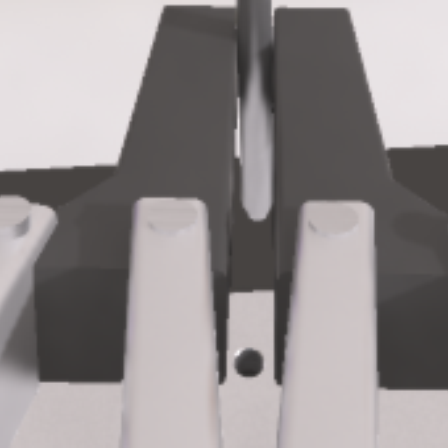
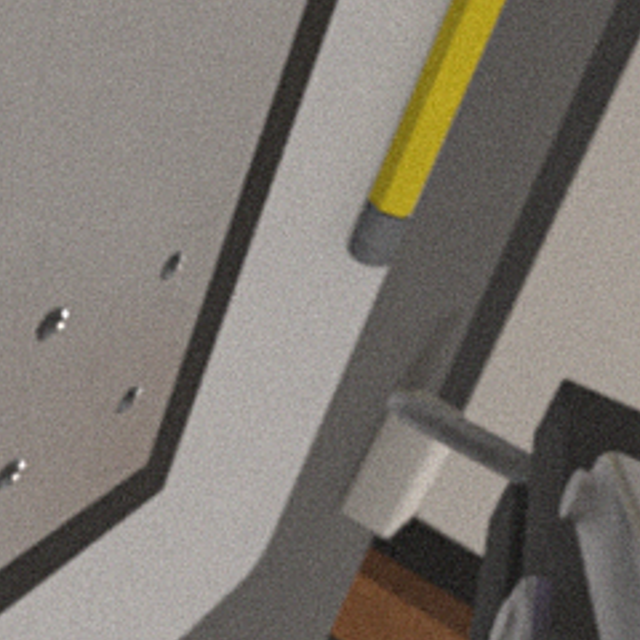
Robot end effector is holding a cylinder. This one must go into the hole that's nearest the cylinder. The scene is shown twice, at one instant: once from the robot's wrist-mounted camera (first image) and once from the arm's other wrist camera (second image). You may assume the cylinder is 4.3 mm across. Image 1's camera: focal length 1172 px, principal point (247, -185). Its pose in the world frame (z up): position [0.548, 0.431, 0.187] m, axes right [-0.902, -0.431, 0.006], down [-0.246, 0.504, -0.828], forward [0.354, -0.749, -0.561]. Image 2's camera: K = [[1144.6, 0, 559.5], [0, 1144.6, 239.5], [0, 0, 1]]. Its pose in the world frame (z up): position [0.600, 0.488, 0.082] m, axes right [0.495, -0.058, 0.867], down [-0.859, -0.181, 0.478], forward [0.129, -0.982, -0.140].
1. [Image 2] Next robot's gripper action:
Swing the cylinder's tail end 2° down in the image, pivoting on its tip. Move the cylinder 1.4 mm toward the camera. Then guide it straight in.
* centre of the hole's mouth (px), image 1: (248, 362)
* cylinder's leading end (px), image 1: (257, 212)
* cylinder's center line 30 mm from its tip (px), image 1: (254, 49)
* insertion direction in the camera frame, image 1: [-0.01, 0.83, 0.56]
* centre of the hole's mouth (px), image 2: (172, 265)
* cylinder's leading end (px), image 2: (391, 398)
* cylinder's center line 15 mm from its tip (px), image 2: (492, 452)
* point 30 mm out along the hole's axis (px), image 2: (360, 376)
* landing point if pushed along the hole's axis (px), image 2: (174, 270)
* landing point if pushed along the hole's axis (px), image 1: (255, 356)
